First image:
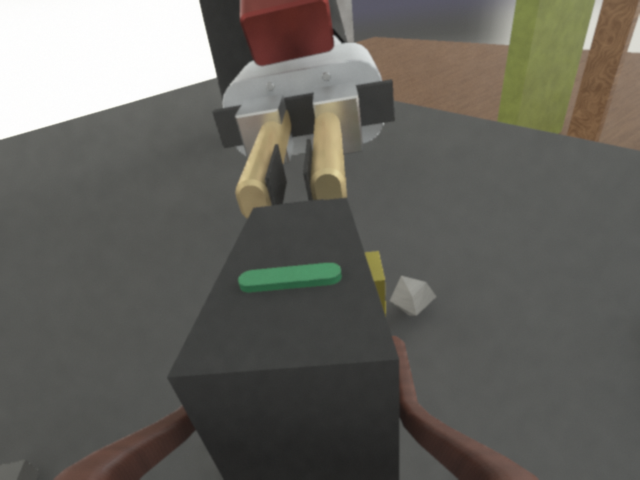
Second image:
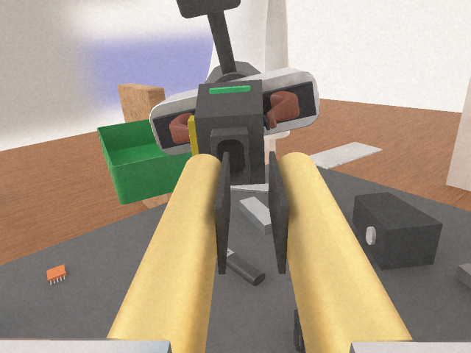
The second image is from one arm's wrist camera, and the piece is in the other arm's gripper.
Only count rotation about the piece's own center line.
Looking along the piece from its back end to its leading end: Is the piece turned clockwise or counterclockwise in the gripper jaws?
counterclockwise
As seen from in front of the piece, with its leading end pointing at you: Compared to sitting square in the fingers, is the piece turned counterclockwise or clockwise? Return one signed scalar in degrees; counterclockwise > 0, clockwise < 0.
-9
